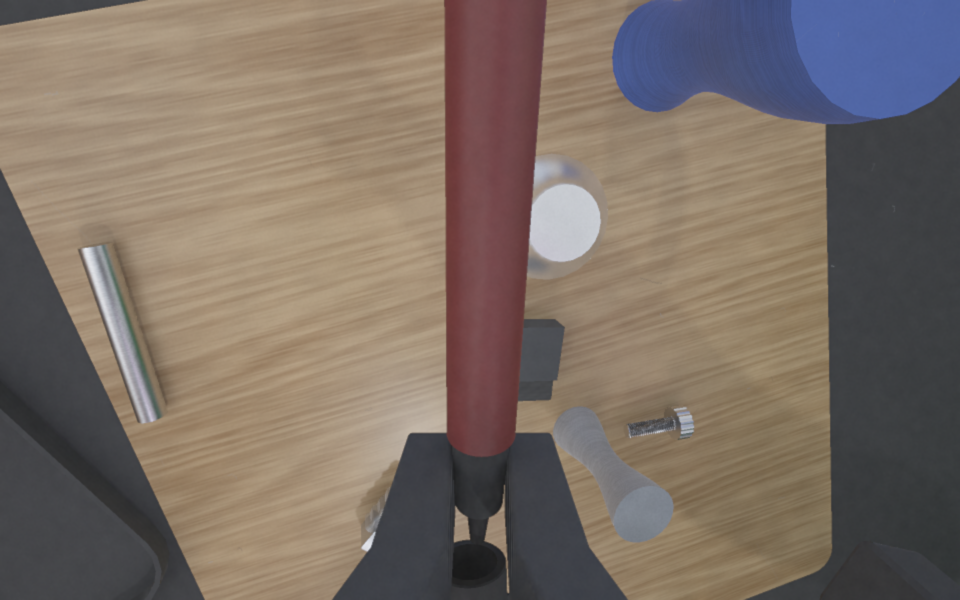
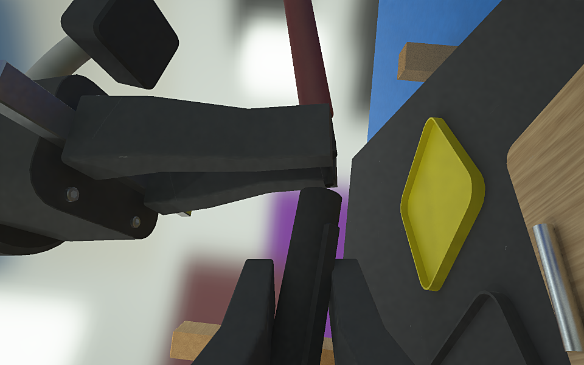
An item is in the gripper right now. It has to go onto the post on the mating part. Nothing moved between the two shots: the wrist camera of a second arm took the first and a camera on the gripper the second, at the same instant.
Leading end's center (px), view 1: (469, 561)
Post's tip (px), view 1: (477, 537)
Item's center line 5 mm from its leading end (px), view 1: (470, 583)
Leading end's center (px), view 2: (321, 195)
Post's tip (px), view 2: (329, 185)
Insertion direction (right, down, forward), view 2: [-0.12, -0.91, 0.39]
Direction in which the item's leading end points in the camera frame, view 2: [0.19, -0.91, 0.37]
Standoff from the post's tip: 2 mm
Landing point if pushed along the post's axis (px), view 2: (319, 188)
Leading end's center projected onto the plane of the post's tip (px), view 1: (469, 552)
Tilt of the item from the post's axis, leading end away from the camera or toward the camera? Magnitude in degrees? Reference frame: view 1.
Away, 18°
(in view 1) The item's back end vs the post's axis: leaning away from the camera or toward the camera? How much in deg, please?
Toward, 18°
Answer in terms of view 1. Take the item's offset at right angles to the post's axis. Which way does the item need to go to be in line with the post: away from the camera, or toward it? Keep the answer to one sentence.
It needs to go away from the camera.
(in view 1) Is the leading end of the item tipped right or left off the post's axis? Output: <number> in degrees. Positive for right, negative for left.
-3
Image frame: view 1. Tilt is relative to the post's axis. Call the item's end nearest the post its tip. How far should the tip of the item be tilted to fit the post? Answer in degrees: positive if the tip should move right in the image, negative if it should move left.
+3°
